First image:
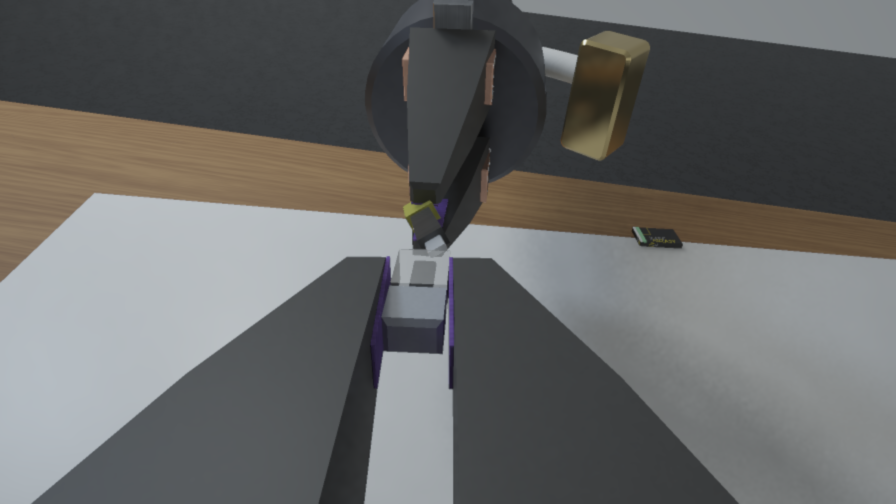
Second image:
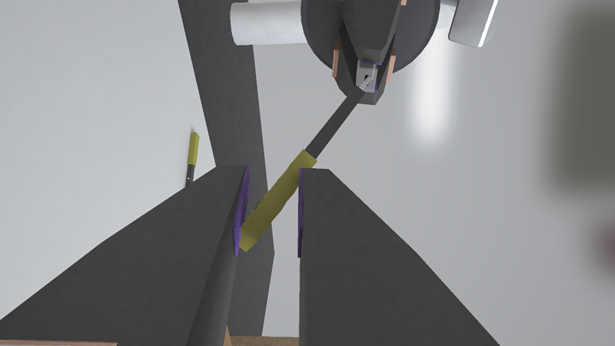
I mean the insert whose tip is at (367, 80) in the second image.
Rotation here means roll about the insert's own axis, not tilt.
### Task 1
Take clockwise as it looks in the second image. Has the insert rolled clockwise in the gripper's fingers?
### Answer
Yes
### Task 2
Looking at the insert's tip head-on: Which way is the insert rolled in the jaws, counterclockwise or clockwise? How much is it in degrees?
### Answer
Counterclockwise, 26.2°
